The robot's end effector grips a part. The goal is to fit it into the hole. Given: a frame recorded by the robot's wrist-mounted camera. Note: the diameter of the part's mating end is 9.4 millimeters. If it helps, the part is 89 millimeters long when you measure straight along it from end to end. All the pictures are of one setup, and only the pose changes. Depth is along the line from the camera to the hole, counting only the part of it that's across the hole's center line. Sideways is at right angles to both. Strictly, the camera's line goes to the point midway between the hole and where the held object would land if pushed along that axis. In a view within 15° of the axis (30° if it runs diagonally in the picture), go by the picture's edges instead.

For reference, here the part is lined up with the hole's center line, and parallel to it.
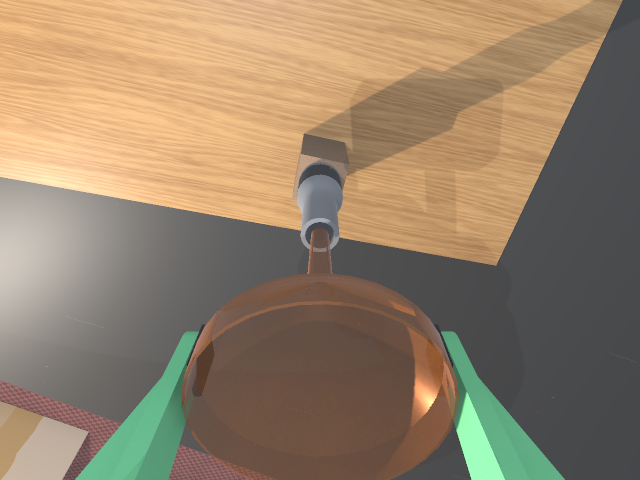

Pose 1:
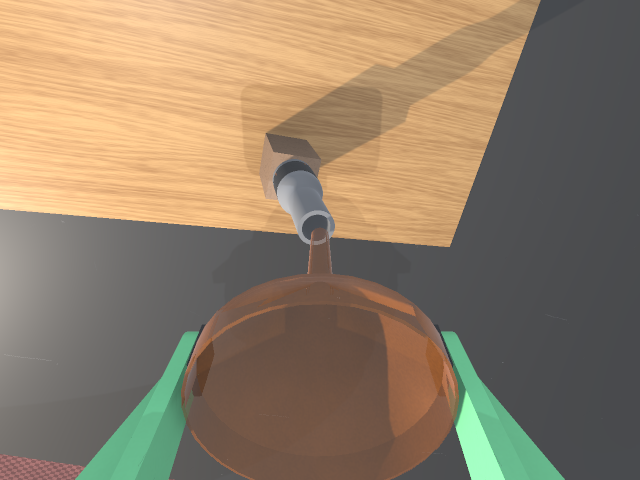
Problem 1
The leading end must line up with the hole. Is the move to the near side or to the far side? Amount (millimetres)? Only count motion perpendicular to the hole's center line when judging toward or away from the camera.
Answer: near side, 2 mm
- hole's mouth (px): (316, 228)

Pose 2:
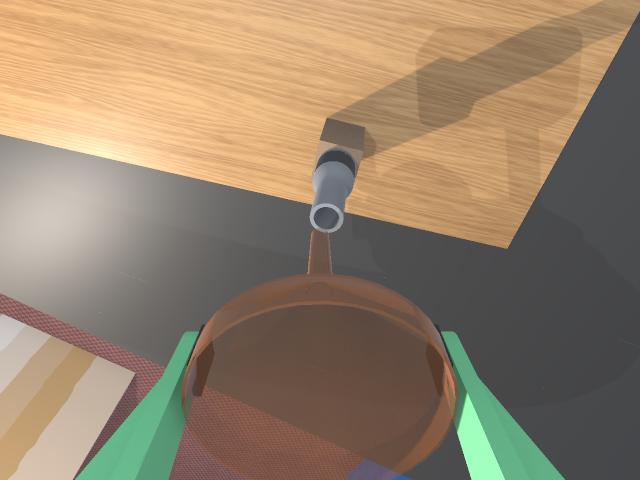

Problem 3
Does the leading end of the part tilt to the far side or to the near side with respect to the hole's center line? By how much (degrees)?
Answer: far side, 6°

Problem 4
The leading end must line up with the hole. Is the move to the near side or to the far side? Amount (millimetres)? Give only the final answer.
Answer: far side, 6 mm
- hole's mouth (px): (326, 218)
